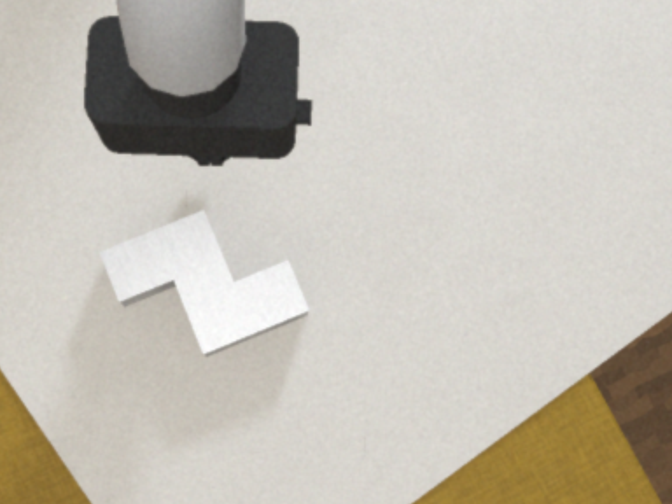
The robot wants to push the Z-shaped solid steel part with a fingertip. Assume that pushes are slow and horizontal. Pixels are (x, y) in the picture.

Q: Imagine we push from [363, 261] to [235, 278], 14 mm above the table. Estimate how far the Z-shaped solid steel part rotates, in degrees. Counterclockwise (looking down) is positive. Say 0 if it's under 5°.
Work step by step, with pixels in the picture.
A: In the picture, it goes mostly left.
The center of mass is at [205, 284].
The push's line passes through the center of mass.
Pushing left, through the center of mass, slides it with almost no turn.
Answer: 0
